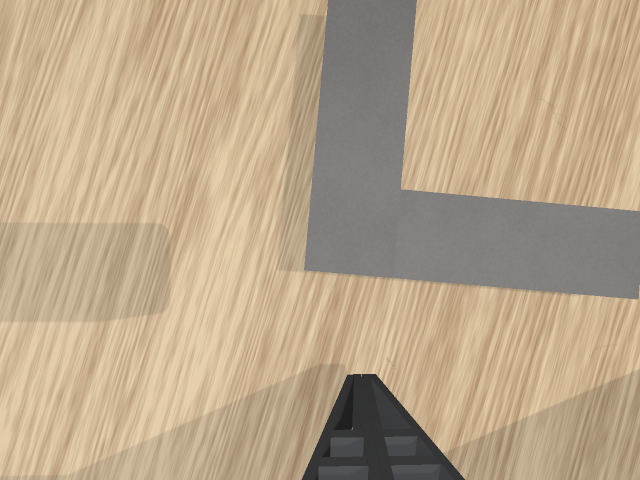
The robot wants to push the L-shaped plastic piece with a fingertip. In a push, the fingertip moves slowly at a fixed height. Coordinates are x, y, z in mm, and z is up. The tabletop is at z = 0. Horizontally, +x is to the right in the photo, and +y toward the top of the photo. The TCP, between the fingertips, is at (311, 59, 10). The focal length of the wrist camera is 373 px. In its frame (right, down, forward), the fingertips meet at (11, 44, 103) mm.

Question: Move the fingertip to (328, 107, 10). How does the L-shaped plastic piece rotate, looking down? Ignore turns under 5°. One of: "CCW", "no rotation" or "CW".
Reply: no rotation

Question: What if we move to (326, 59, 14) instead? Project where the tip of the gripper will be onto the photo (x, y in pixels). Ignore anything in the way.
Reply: (418, 405)
